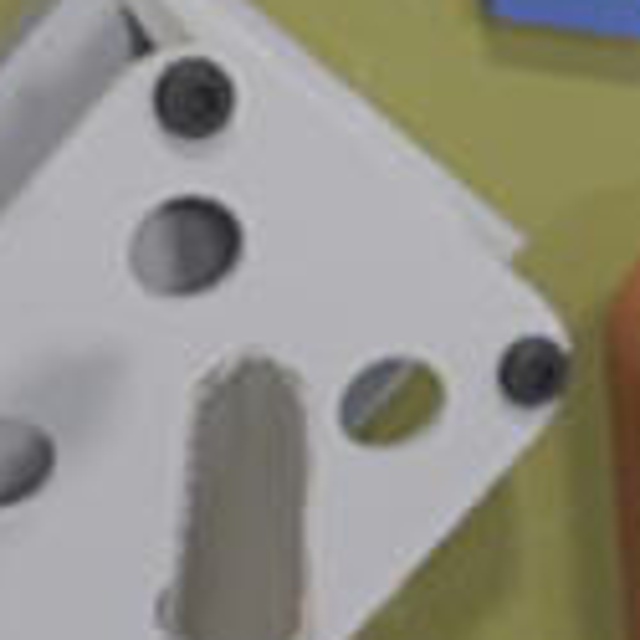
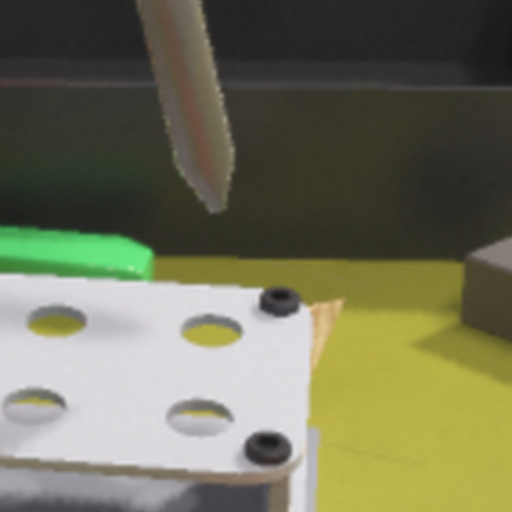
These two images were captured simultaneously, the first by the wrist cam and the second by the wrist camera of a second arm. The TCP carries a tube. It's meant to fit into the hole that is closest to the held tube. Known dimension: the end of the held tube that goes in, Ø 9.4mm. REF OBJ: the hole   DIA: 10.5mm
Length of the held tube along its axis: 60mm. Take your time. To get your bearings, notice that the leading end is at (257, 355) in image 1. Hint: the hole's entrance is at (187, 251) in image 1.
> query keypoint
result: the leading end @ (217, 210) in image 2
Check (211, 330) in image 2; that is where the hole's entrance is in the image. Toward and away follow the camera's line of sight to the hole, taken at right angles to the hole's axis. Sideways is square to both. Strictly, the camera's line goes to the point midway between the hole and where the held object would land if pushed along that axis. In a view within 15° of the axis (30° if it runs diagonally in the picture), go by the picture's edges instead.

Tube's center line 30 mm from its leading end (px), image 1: (241, 586)
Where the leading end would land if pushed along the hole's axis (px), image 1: (193, 247)
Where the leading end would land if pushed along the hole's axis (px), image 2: (214, 331)
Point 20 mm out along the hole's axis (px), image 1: (243, 347)
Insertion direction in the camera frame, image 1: [-0.27, -0.35, 0.90]
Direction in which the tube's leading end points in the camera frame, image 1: [0.01, -0.43, 0.90]
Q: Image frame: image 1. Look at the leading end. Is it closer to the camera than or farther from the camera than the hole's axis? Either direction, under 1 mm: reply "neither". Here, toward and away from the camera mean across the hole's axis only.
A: neither
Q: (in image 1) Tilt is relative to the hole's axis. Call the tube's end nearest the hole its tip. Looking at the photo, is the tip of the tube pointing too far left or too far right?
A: It's pointing too far right.
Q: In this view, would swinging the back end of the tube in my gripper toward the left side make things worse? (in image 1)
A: Yes
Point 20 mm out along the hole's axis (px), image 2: (213, 223)
